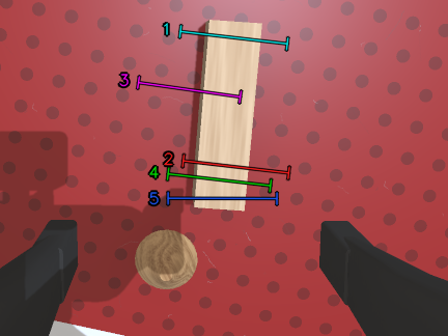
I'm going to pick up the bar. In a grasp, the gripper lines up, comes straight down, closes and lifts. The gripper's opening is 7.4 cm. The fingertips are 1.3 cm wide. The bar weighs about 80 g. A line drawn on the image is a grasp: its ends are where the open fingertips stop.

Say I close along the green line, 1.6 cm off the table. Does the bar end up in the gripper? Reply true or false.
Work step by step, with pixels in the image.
Open fingertips: (168, 173) and (270, 185)
Way in: clear.
The fingers overlap it by 1.3 cm from their tips.
Width at the pads: 3.5 cm
Once gripped, the pads press on it head-on.
Weight: about 80 g
Center of mass: (224, 114), 4.7 cm horizontally from the middle of where it's gripped
The pads can hold that.
Answer: true
